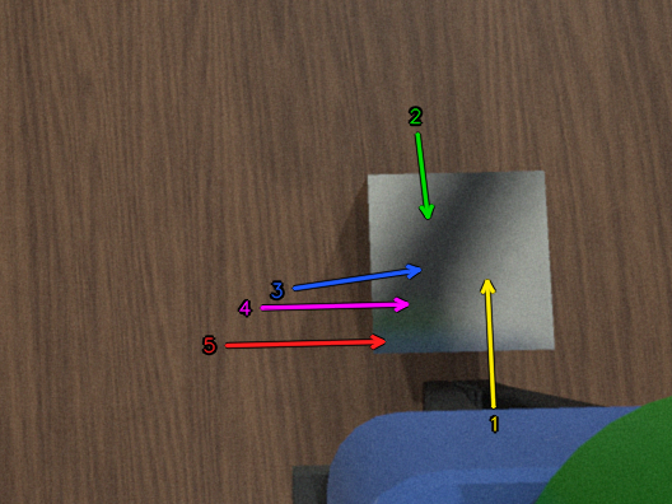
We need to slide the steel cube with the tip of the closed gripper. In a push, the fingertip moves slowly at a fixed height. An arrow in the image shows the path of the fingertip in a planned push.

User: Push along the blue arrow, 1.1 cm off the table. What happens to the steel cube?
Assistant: It slides along with almost no turn.
